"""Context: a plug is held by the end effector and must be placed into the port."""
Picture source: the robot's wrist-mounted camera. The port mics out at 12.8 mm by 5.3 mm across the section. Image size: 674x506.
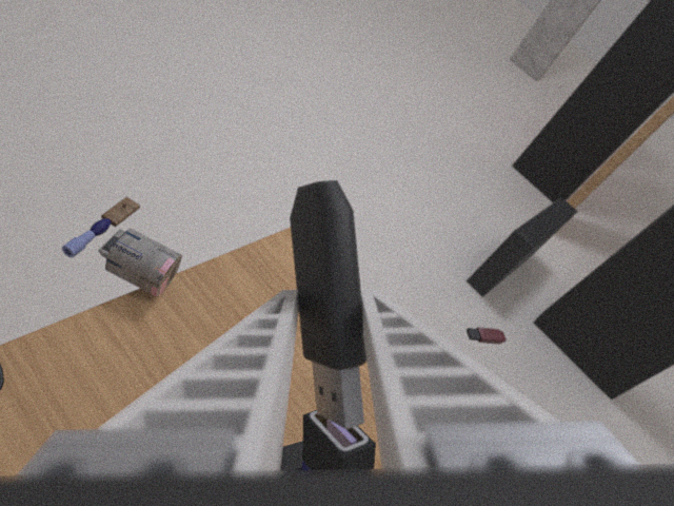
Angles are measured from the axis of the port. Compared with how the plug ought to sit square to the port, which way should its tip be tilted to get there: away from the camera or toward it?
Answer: Away from the camera

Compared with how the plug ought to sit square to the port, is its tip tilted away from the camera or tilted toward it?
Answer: Toward it

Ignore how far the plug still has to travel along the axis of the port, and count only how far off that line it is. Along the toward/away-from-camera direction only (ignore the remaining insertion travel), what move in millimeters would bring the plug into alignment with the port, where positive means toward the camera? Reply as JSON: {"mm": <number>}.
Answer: {"mm": -5.4}

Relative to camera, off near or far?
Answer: Near

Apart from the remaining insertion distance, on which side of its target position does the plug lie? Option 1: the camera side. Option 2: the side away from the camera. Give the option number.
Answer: 1

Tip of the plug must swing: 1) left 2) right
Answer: 1

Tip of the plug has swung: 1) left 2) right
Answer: 2

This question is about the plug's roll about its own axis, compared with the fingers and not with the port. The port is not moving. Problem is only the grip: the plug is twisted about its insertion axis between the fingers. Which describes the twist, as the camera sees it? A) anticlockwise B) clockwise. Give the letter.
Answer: A
